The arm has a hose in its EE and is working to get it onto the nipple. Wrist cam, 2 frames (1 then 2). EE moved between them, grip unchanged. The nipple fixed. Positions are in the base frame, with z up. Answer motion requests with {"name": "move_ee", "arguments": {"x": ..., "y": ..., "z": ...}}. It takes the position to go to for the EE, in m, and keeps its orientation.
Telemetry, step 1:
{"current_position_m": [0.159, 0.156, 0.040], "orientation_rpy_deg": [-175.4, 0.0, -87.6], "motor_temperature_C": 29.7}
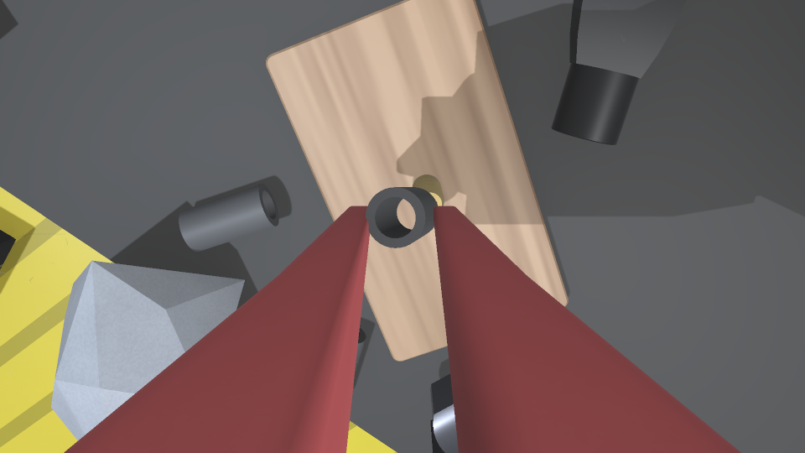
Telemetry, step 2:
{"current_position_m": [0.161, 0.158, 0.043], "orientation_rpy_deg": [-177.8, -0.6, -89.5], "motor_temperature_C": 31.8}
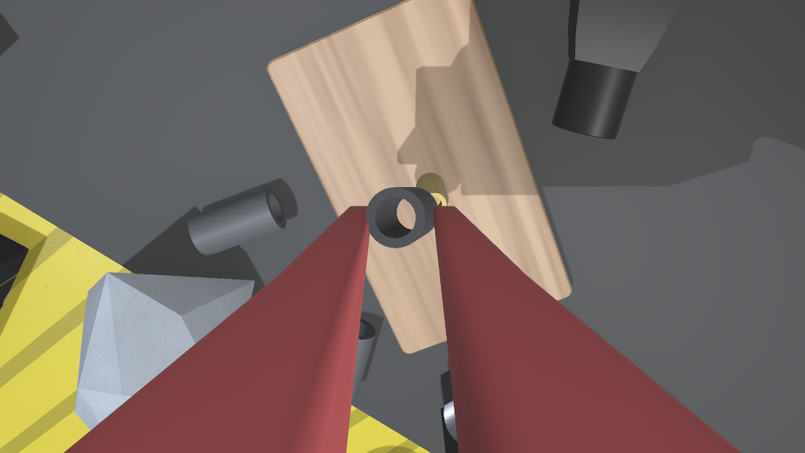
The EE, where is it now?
[0.161, 0.158, 0.043]

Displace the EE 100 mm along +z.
{"name": "move_ee", "arguments": {"x": 0.161, "y": 0.158, "z": 0.143}}

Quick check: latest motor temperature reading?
31.8 C
